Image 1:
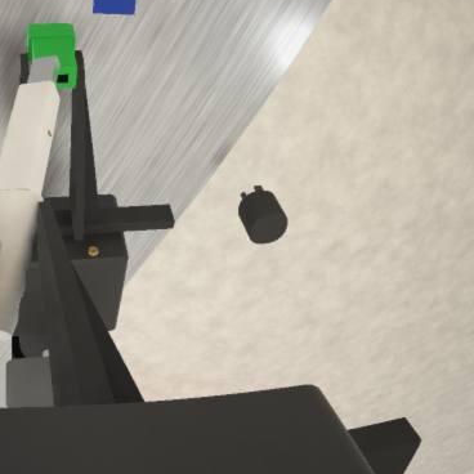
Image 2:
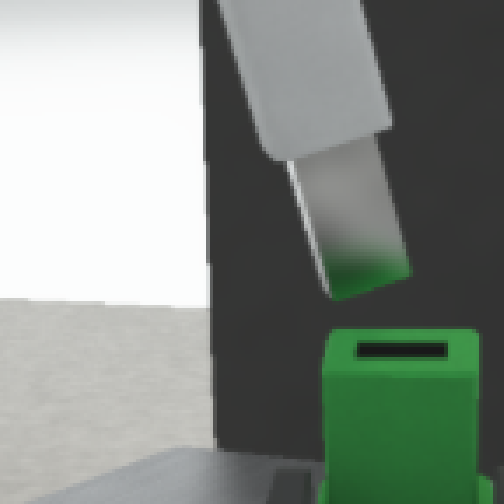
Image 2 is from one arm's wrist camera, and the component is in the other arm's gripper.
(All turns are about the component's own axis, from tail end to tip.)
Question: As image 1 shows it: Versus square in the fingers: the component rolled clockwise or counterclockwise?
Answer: counterclockwise
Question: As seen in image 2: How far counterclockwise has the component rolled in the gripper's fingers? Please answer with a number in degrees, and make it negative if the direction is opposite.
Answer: 20
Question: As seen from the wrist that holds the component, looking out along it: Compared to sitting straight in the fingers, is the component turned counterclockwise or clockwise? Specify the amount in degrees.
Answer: counterclockwise, 20 degrees
